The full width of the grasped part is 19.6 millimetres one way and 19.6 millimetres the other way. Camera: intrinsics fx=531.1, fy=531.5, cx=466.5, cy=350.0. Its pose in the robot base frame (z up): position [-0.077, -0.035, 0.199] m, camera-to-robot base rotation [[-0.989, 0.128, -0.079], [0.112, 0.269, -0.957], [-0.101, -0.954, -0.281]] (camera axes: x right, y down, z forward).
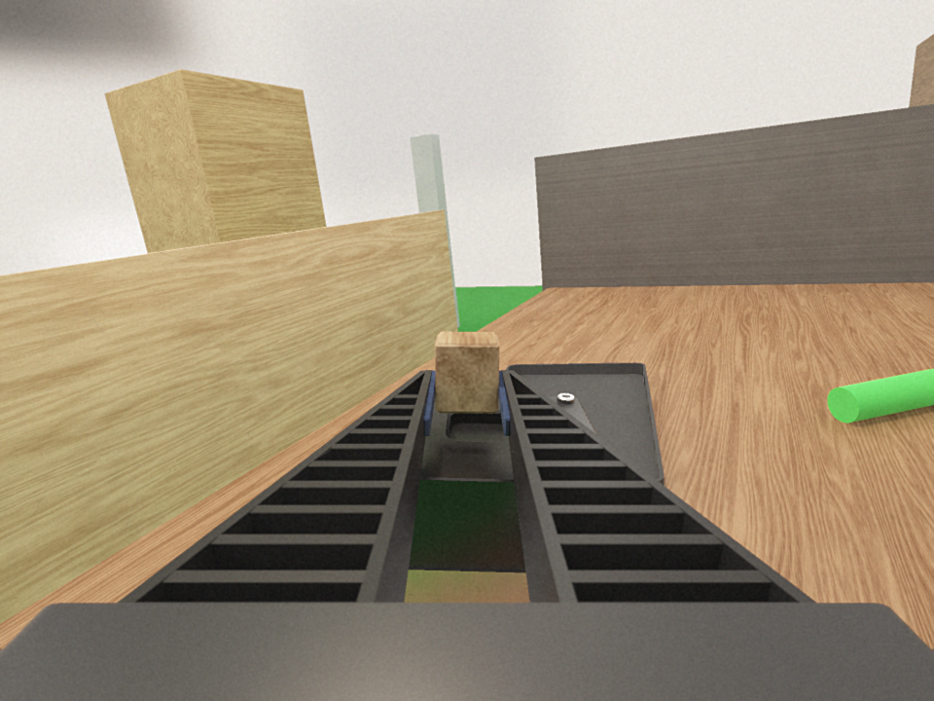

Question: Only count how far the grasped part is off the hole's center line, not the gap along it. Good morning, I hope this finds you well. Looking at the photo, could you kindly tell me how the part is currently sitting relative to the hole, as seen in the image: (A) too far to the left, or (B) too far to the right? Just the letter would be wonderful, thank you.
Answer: A

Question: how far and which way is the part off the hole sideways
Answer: 6.7 mm left

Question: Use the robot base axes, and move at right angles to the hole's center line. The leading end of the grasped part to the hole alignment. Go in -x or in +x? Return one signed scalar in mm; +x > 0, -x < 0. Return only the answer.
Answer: -7.4

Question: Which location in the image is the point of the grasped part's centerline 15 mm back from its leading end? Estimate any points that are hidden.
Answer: (467, 359)

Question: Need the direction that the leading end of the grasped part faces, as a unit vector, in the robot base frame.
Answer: [0.12, 0.05, -0.99]

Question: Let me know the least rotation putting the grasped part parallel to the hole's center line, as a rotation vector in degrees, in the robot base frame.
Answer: [-4, -1, 0]

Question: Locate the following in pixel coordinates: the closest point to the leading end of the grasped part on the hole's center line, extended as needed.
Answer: (487, 398)

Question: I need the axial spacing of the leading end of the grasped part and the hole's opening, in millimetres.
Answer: 9.3

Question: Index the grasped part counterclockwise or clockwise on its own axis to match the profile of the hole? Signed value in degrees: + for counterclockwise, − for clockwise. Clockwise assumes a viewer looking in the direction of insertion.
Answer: -0.2

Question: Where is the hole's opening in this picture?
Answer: (486, 424)

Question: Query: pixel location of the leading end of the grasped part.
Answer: (466, 404)

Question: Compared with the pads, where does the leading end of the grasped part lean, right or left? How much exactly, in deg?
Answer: 0.5° left

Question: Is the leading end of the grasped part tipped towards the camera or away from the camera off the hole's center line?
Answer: Towards

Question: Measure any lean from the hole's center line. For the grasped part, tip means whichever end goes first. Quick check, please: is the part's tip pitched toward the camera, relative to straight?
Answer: Yes

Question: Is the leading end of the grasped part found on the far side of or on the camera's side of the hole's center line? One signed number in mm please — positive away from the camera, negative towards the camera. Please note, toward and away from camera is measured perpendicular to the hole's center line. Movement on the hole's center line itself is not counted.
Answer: -5.5

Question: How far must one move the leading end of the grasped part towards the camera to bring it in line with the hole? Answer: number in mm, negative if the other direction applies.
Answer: -5.5

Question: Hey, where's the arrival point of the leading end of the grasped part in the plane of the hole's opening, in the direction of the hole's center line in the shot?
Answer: (465, 430)

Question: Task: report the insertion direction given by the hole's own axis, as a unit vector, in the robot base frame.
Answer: [0.13, -0.02, -0.99]

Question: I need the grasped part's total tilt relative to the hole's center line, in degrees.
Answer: 3.7
